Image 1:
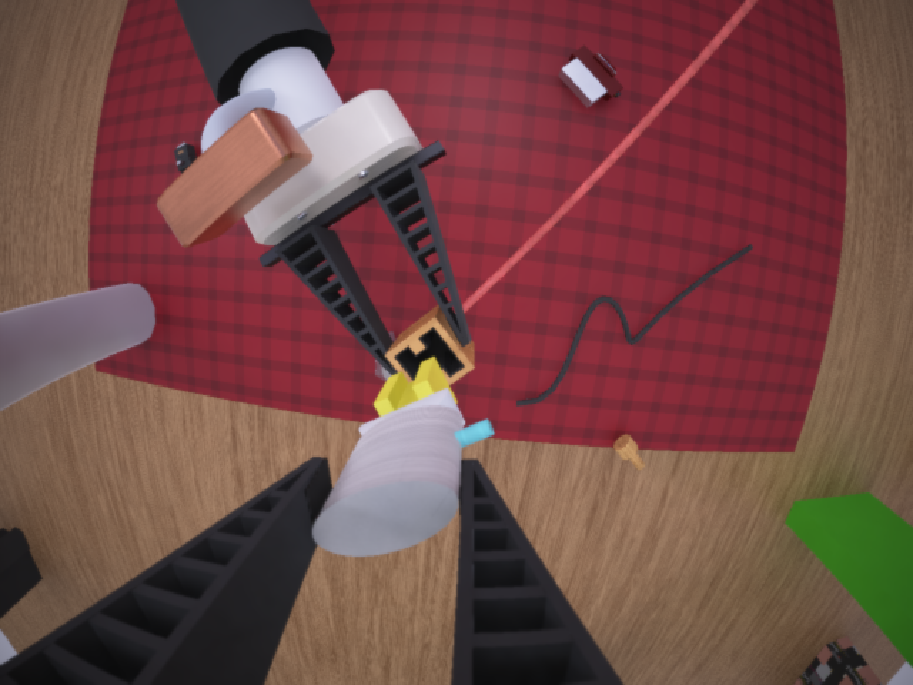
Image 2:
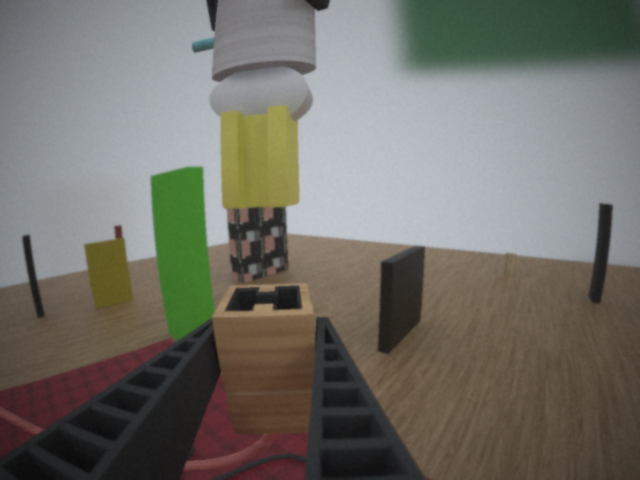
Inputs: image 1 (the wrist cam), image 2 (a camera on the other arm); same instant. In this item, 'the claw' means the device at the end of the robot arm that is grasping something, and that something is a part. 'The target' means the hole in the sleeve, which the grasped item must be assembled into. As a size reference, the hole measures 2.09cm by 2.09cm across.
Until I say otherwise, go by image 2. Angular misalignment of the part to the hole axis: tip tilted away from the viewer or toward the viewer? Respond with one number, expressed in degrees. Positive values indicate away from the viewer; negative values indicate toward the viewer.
0

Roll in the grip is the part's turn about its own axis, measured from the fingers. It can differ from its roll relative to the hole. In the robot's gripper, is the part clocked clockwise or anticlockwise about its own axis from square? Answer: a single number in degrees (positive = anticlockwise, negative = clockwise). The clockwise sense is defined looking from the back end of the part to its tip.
+24

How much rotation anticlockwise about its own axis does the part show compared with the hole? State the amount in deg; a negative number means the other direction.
-12

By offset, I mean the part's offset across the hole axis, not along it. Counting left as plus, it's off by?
-1.2 mm

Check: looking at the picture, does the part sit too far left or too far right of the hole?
Too far right

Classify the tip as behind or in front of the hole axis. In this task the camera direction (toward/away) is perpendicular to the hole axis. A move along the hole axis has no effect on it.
Behind

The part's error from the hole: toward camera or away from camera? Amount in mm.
Away from camera, 1.9 mm.
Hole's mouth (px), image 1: [429, 361]
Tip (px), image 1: [423, 388]
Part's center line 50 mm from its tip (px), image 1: [403, 449]
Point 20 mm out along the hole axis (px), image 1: [424, 375]
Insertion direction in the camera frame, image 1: [0.04, -0.23, 0.97]
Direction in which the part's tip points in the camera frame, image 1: [0.04, -0.23, 0.97]
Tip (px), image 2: [263, 206]
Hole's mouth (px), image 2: [265, 297]
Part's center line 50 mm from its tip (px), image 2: [262, 55]
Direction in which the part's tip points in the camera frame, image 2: [0.02, 0.99, 0.15]
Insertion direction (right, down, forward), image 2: [0.02, 0.99, 0.15]
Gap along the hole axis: 2.90 cm
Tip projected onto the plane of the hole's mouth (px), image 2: [268, 295]
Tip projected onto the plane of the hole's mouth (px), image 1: [430, 366]

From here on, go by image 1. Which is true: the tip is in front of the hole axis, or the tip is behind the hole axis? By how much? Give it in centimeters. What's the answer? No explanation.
Behind, 0.19 cm
